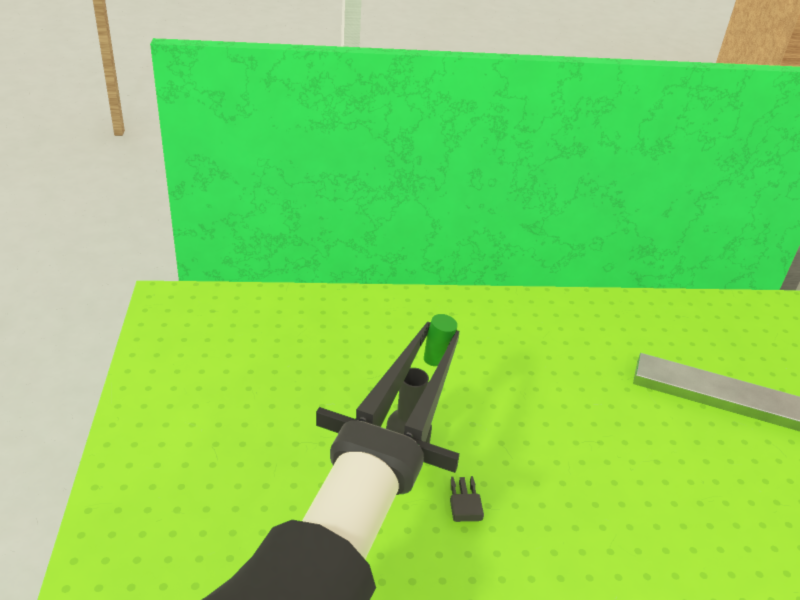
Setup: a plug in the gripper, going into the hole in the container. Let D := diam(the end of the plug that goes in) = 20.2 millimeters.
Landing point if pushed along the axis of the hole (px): (430, 376)
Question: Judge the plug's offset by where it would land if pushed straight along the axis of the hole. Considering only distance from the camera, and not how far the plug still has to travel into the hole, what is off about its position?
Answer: It is too far from the camera
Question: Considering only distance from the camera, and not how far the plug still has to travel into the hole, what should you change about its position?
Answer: Move it closer to the camera
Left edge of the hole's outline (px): (402, 375)
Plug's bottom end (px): (432, 359)
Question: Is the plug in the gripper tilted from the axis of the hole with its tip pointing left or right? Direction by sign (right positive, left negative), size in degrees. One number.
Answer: -8.2
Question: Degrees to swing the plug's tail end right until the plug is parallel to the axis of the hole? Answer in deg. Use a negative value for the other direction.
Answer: -8.2
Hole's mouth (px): (414, 377)
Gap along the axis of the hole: 18 mm
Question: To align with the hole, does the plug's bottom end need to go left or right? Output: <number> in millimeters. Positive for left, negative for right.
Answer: 13
